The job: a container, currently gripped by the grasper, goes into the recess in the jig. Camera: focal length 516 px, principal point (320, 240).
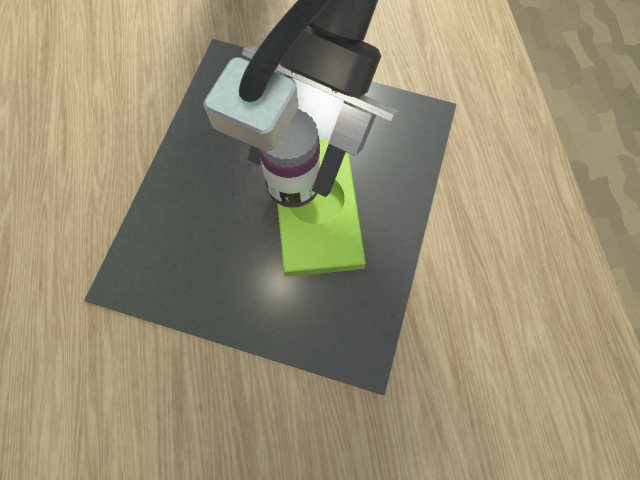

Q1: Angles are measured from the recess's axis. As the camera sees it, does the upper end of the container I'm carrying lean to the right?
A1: No
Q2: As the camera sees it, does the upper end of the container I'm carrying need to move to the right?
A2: Yes
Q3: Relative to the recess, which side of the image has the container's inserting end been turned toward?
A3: Right
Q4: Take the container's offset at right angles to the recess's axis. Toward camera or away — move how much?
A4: 10 mm toward the camera.
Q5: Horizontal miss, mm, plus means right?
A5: -20 mm
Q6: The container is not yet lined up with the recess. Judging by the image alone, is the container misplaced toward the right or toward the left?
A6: Toward the left
